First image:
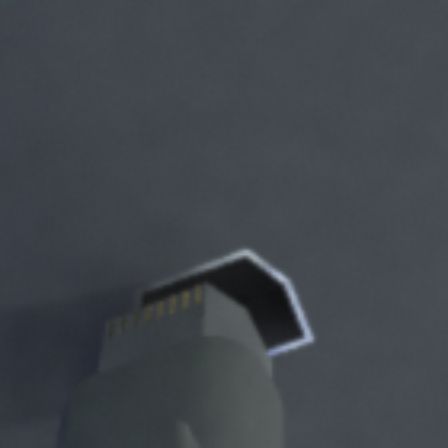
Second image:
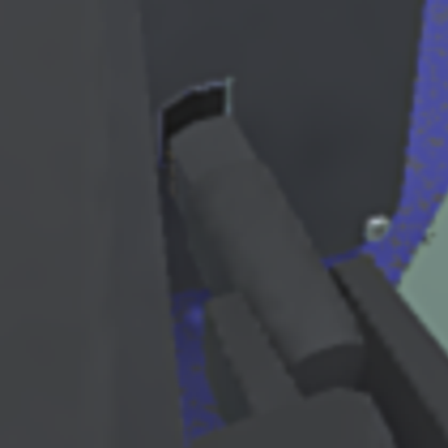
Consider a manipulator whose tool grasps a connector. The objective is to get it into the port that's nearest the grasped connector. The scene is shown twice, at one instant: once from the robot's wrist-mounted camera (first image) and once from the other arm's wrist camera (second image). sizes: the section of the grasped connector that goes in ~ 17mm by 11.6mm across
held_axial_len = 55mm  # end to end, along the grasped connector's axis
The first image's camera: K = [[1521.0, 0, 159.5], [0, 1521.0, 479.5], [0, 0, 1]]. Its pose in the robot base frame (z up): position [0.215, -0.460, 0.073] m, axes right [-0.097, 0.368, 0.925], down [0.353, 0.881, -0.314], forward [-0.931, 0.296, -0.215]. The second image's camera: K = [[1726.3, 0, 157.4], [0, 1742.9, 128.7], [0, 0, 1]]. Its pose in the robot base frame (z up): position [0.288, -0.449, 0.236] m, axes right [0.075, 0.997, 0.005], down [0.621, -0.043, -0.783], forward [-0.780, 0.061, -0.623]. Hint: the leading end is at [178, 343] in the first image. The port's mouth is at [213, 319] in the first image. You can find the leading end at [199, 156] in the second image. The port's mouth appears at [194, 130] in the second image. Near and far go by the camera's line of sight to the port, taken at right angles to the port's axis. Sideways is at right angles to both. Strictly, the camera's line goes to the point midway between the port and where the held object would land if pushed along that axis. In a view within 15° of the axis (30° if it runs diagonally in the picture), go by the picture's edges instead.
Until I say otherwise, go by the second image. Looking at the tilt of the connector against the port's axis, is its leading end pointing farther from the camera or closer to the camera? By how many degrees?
4° closer
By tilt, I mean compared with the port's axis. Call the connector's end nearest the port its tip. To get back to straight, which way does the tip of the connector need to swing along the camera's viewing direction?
Away from the camera
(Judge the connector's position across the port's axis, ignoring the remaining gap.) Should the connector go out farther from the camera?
No
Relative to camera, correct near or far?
Near
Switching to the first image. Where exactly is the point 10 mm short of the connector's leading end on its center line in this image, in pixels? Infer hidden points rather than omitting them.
[174, 394]
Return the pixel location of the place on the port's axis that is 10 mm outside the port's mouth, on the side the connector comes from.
[216, 365]
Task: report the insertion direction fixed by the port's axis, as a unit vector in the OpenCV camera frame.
[0.00, -0.57, 0.82]
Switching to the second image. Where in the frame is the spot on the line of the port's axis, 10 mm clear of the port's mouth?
[214, 164]
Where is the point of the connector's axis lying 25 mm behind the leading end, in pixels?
[252, 255]
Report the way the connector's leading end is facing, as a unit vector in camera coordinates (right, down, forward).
[-0.34, -0.64, 0.69]
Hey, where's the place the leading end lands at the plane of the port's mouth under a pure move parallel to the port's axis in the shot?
[194, 148]
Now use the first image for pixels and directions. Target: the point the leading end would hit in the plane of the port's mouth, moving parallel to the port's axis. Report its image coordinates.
[178, 333]
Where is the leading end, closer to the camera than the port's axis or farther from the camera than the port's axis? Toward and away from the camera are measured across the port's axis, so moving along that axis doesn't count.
Farther
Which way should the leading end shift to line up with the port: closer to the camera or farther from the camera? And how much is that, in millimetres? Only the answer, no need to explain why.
1.6 mm closer
